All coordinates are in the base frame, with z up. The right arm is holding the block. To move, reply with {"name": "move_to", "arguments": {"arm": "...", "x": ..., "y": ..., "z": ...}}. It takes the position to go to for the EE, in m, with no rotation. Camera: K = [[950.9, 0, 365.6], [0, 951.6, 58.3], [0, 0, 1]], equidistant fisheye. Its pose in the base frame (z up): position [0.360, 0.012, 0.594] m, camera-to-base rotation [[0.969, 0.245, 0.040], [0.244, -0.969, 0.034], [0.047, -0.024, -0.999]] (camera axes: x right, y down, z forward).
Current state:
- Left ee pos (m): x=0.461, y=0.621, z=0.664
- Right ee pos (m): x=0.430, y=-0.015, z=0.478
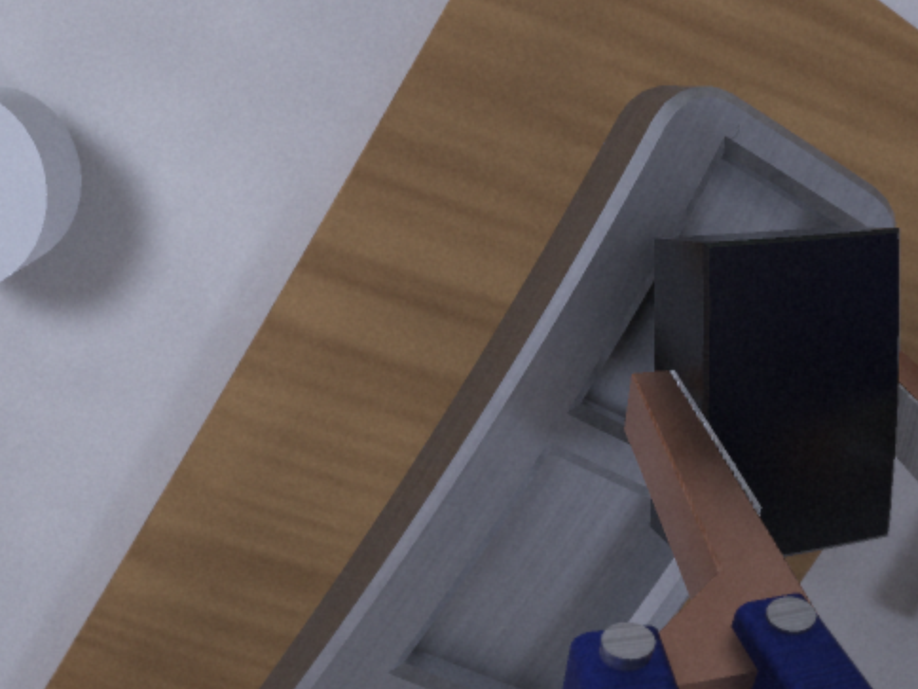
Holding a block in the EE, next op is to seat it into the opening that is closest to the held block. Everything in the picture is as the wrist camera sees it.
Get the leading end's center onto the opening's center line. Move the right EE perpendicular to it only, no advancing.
{"name": "move_to", "arguments": {"arm": "right", "x": 0.430, "y": -0.009, "z": 0.478}}
